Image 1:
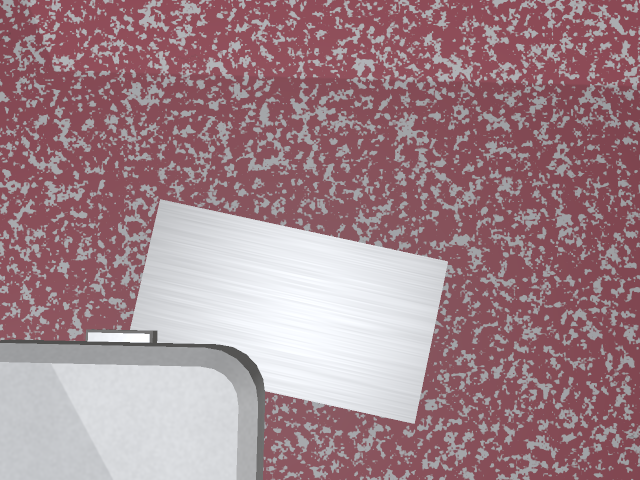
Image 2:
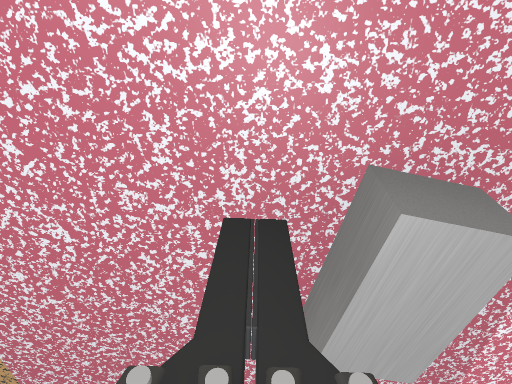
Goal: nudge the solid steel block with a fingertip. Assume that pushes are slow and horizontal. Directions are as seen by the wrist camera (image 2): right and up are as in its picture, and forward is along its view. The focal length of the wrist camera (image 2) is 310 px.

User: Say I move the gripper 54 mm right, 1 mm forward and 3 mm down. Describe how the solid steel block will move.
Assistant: It slides, and turns clockwise by about 30° (seen from above).
